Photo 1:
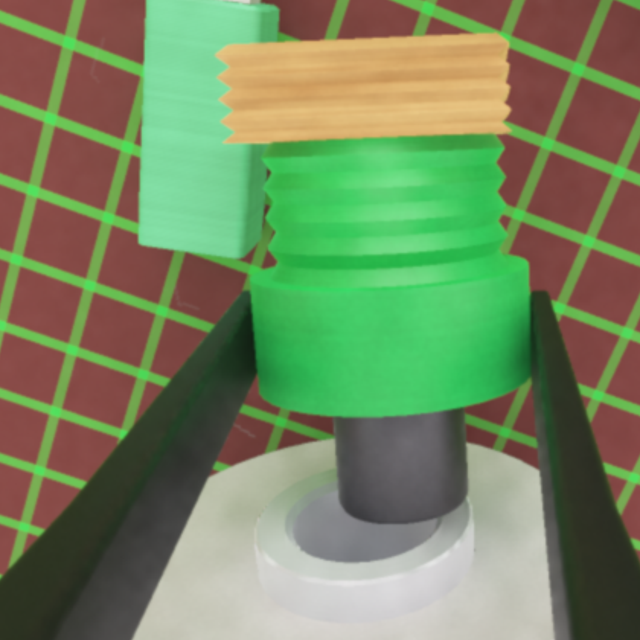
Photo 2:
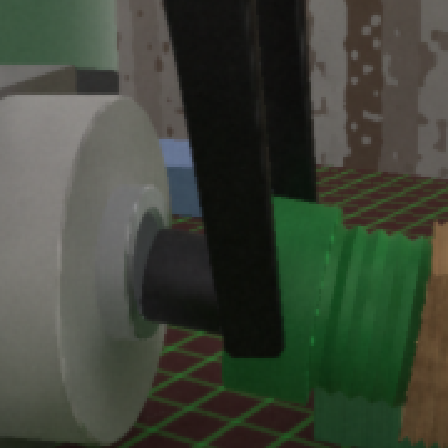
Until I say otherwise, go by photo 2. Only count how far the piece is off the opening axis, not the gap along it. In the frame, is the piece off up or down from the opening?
down
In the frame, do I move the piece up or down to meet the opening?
up
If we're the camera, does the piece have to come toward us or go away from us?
away from us
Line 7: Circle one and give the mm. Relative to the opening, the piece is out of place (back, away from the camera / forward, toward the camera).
Forward, toward the camera, 5 mm
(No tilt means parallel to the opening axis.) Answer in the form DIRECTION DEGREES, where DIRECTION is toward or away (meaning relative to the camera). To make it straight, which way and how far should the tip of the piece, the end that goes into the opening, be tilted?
away 4
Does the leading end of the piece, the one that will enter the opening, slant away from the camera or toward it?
toward
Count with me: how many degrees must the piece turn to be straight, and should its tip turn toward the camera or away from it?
4 degrees, away from the camera.
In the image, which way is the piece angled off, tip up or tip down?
Tip up
